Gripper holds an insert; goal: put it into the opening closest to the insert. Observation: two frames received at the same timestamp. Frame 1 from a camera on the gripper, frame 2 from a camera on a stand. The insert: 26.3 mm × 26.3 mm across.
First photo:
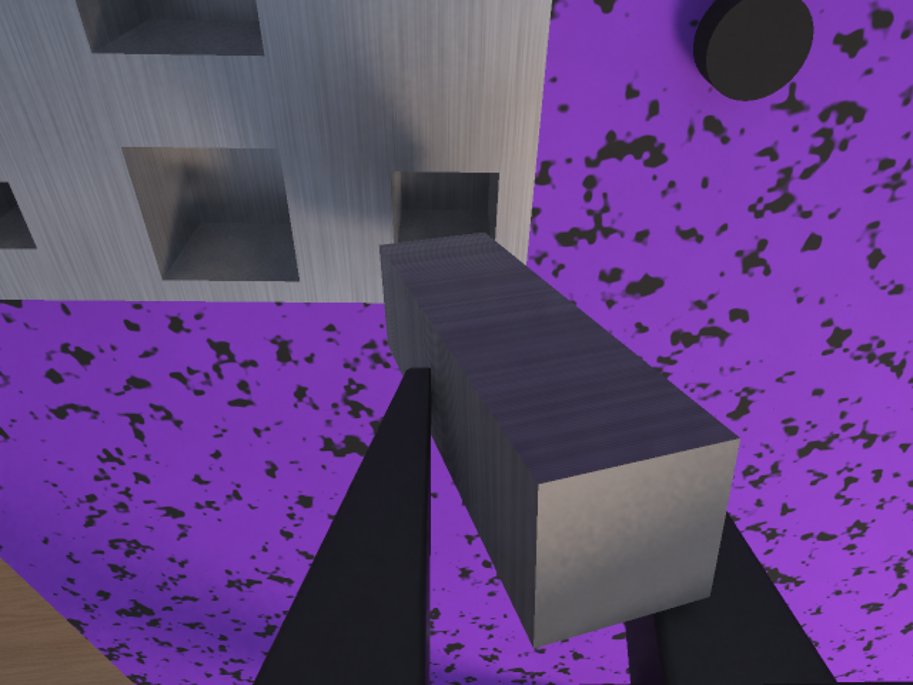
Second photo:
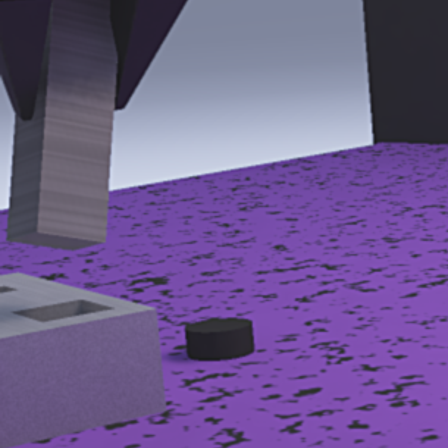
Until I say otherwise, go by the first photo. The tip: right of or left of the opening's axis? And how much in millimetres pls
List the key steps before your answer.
Tip at (435, 289), opening at (444, 221)
Gap along the axis ≈ 26.3 mm
Pushed straight in, it lands at (437, 238)
Its miss has a component of 7.0 px left
Scale that way ≈ 3.59 px/mm
Offset = 7.0 / 3.59 = 1.9 mm
Answer: Left, 1.9 mm
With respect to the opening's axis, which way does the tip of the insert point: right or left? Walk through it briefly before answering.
Tip at (435, 289)
50 mm back along its center line: (507, 383)
If it were straight, that would be at (431, 435)
The difference has a component of 74.4 px right
At about 5.39 px/mm, that's 74.4 / 5.39 = 13.8 mm
Its back end leans asin(13.8 / 50) = 16° that way, so its tip points left
Answer: Left
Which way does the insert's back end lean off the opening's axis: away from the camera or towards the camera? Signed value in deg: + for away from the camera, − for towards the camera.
-13
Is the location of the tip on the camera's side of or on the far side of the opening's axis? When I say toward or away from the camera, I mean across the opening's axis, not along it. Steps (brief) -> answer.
The first photo: tip at (435, 289), opening at (444, 221)
The second photo: tip at (55, 241), opening at (62, 310)
Let g be the gap along the axis, d the offset away from the first photo's camera, and s the offset to the right in the first photo
s ≈ -2.0 mm
In the first photo it looks 16.7 mm out along the axis: 0.46 g + 0.89 d + 0.01 s = 16.7
In the second photo it looks 24.8 mm out along the axis: 0.98 g - 0.17 d + 0.07 s = 24.8
Solving: g = 26.3 mm, d = 5.2 mm
Answer: Far side
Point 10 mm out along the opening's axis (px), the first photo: (444, 239)
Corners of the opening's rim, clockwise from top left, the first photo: (390, 171), (499, 172), (493, 266), (394, 265)
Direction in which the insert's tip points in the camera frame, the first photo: [-0.29, -0.41, 0.86]
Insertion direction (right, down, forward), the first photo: [-0.01, -0.62, 0.79]
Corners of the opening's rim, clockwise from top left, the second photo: (9, 312), (81, 299), (116, 308), (42, 322)
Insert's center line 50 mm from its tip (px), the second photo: (64, 106)
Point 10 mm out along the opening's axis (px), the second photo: (59, 283)
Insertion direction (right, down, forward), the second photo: [0.06, 0.98, 0.21]
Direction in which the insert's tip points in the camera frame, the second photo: [-0.03, 0.99, -0.13]
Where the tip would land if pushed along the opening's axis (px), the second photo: (63, 313)
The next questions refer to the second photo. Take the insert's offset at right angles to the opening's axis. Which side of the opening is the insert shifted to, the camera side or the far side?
The camera side, 5.6 mm.
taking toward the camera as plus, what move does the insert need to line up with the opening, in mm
-5.6 mm
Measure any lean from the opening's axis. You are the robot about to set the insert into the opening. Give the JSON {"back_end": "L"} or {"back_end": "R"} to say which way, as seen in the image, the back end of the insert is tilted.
{"back_end": "R"}
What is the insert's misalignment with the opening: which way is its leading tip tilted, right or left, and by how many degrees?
Left, 10 degrees
